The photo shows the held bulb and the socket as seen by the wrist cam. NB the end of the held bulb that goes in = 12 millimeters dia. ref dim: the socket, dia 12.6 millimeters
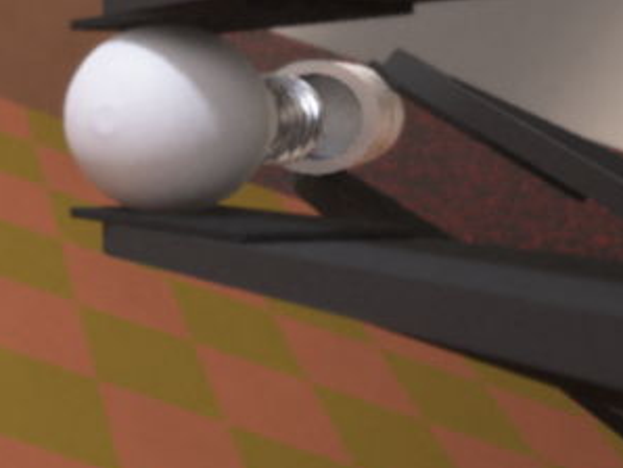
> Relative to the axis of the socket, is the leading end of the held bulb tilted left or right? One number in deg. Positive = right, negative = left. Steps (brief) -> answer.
Leading end at (282, 119)
30 mm back along its center line: (142, 118)
If it were straight, that would be at (222, 124)
The difference has a component of 82.9 px left
At about 9.35 px/mm, that's 82.9 / 9.35 = 8.9 mm
Its tail end leans asin(8.9 / 30) = 17° that way, so its leading end points right
Answer: 17
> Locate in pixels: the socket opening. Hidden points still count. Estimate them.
(313, 117)
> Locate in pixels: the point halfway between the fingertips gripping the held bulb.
(143, 118)
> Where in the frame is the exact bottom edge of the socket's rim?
(312, 161)
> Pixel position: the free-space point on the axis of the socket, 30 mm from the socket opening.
(265, 121)
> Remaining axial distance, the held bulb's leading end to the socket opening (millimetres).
Unclear when looking along the axis: about 9 to 28 mm. A side view would settle it.
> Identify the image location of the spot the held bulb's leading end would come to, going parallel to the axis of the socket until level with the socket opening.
(311, 117)
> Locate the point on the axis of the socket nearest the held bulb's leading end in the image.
(284, 119)
